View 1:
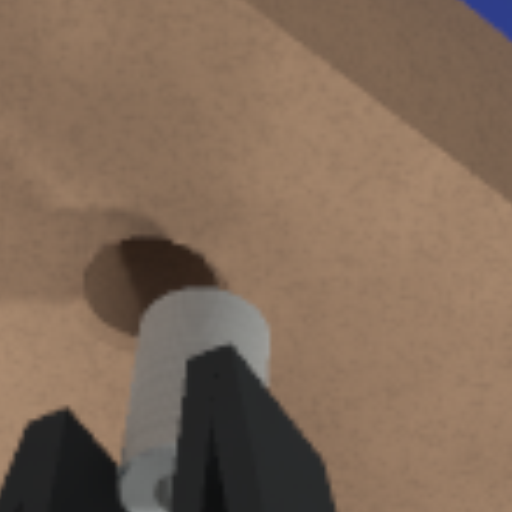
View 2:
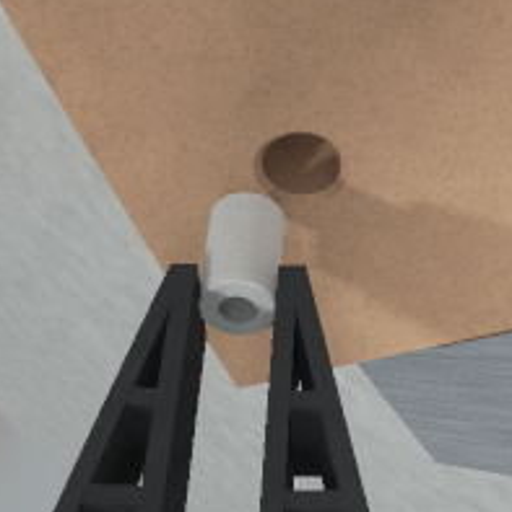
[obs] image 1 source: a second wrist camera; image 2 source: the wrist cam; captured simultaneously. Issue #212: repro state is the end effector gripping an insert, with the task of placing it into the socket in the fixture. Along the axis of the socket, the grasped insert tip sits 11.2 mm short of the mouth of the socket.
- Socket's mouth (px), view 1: (149, 297)
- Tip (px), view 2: (247, 220)
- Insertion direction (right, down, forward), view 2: [0.00, -0.70, 0.72]
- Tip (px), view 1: (204, 336)
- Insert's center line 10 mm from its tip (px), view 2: (242, 264)
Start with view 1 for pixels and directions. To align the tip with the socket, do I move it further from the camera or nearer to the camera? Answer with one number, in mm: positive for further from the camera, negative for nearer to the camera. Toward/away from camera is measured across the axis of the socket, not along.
6.1
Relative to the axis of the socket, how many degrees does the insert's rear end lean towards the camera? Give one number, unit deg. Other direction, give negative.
0
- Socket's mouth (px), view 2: (301, 169)
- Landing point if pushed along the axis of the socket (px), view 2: (252, 176)
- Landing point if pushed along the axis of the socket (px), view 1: (212, 257)
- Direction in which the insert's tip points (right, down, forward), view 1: [0.01, -0.69, 0.72]
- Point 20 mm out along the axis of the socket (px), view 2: (295, 251)
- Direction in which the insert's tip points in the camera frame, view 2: [0.00, -0.70, 0.71]
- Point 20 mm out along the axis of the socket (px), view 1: (129, 445)
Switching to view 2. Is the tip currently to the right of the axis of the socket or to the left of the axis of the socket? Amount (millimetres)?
7.9 mm left
